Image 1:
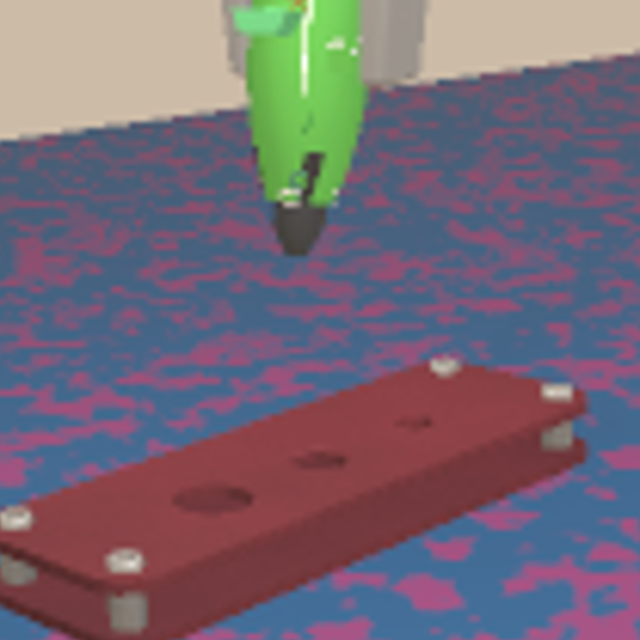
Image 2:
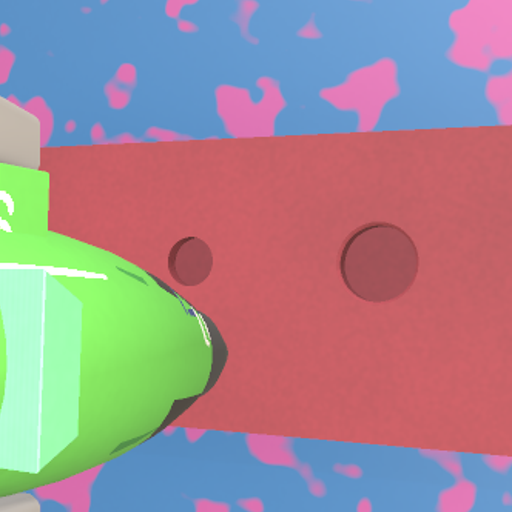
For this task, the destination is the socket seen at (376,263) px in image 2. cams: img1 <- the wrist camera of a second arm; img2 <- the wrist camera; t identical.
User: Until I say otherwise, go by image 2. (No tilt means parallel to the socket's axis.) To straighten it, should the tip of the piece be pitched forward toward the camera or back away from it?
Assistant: The tip should be pitched back away from the camera.
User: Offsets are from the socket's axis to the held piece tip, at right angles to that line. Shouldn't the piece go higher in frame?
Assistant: Yes
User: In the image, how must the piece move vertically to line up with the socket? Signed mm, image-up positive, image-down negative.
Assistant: +10.0 mm
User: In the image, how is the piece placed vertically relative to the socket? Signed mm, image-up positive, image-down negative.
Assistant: -10.0 mm
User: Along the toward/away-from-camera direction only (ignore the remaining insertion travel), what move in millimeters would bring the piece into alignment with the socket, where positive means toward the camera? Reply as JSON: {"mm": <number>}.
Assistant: {"mm": 5.9}
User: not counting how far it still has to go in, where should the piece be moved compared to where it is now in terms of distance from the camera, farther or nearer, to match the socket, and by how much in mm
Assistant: nearer, 5.9 mm
